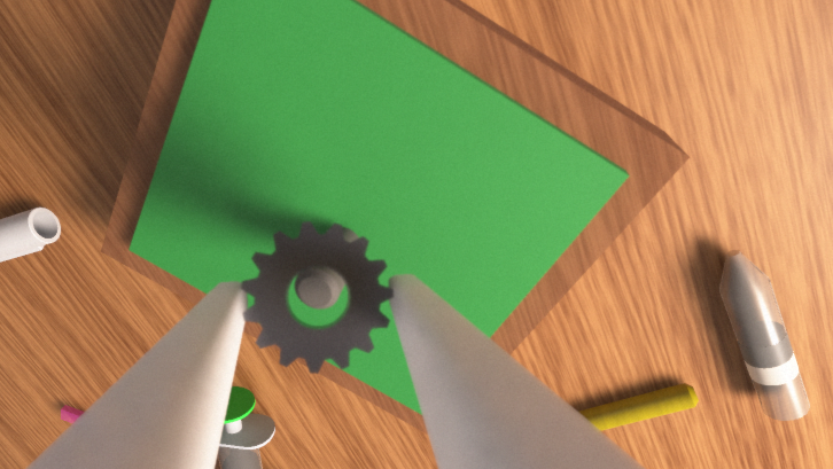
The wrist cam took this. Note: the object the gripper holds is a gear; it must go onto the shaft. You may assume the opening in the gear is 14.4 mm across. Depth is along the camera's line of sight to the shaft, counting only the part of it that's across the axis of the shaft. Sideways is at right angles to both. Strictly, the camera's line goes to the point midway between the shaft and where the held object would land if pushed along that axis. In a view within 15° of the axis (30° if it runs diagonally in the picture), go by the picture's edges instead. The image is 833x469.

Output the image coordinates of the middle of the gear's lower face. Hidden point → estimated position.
(318, 296)

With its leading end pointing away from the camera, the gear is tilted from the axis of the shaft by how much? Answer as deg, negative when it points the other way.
34

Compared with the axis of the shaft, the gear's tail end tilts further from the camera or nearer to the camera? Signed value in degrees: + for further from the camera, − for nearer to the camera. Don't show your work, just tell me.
-34

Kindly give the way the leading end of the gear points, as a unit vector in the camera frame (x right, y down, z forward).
[-0.10, 0.01, 1.00]

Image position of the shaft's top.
(314, 292)

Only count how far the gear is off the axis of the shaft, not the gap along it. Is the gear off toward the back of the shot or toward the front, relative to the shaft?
Toward the front

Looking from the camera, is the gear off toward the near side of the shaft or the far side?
Near side

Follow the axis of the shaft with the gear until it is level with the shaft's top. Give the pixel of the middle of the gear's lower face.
(332, 270)

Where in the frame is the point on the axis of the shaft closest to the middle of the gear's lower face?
(299, 319)

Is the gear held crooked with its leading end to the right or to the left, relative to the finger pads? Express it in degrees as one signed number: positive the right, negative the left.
0
